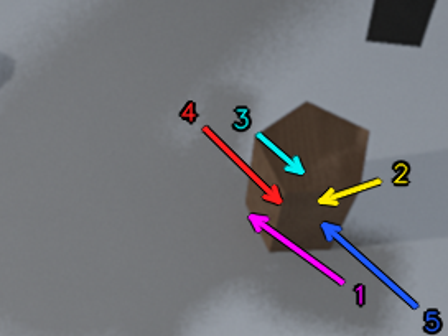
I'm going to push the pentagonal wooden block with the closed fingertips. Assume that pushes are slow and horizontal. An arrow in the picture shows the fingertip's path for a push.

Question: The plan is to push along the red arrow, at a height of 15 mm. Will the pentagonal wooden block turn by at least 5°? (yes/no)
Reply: yes
